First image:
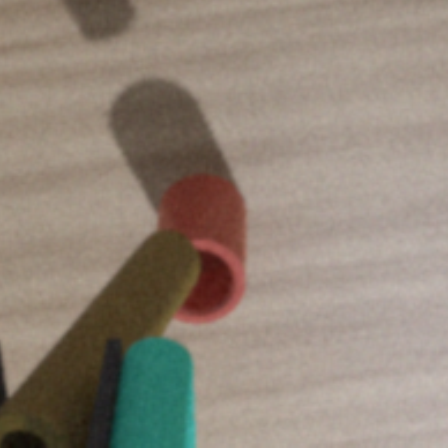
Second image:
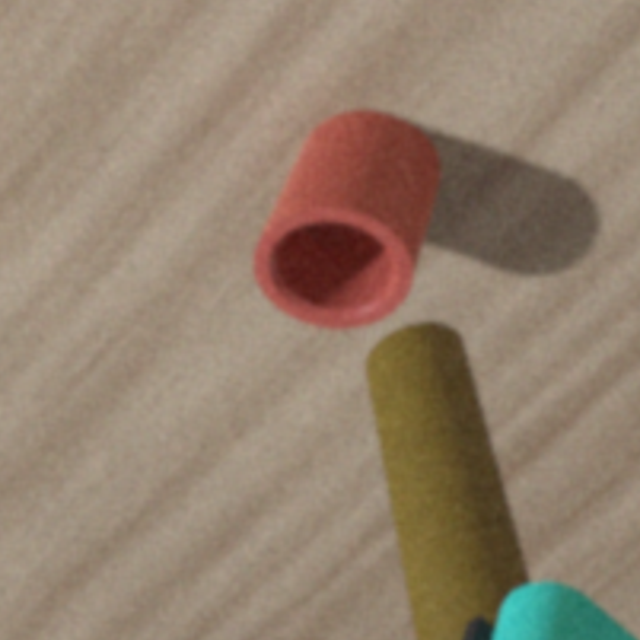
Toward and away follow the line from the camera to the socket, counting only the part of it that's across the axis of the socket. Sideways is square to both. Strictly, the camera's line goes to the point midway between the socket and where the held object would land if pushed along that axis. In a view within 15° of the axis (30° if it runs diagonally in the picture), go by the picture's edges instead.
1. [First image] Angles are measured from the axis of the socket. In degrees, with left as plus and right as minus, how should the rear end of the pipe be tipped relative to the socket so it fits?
-12°
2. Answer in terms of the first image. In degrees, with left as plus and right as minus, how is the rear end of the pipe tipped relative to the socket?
+12°
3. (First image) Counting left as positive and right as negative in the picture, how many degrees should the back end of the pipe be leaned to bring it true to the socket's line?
-12°
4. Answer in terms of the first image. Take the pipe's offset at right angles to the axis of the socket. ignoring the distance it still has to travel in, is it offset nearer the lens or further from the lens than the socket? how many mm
nearer the lens, 11.0 mm
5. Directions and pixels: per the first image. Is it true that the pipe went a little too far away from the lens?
No
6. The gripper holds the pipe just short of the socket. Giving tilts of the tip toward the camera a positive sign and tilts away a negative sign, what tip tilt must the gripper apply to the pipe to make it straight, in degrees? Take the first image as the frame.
+16°
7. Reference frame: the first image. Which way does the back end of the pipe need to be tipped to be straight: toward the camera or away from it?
The back end needs to be tipped away from the camera.
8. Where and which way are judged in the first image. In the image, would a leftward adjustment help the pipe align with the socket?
No
